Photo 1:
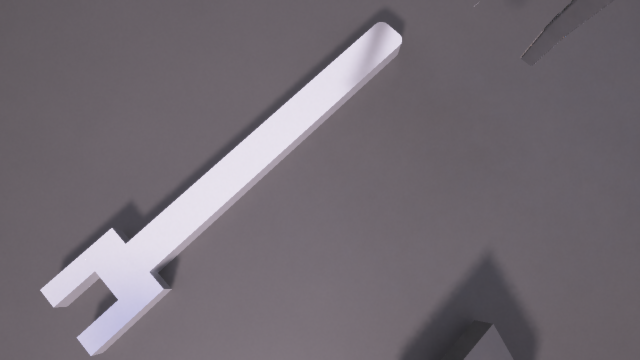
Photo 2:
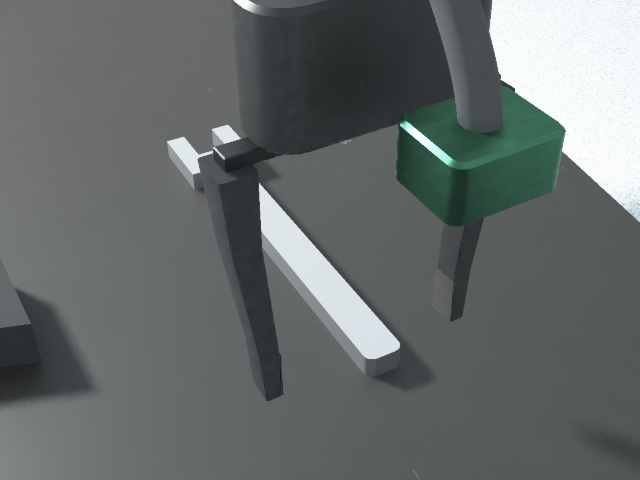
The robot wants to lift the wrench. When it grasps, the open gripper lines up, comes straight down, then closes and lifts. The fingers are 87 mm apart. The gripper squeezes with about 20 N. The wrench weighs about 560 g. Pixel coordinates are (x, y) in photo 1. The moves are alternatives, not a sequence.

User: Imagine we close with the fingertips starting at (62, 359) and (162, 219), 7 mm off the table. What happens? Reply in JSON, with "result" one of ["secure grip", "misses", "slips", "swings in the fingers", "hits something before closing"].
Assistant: {"result": "hits something before closing"}

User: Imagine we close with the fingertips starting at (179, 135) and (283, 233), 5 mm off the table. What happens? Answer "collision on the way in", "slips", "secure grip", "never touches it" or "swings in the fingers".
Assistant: secure grip

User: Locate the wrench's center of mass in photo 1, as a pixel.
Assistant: (230, 179)

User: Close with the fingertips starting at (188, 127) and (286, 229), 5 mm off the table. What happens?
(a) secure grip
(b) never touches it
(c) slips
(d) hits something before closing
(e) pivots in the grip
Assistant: a

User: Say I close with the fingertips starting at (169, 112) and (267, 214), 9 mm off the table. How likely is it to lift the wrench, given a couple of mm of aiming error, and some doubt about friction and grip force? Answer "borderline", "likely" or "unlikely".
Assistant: likely

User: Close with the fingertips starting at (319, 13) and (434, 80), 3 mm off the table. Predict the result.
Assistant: It swings in the fingers, since they grip too far from its center of mass.

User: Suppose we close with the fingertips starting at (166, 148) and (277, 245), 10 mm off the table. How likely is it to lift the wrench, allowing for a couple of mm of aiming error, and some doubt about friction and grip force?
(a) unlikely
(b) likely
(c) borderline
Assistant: c
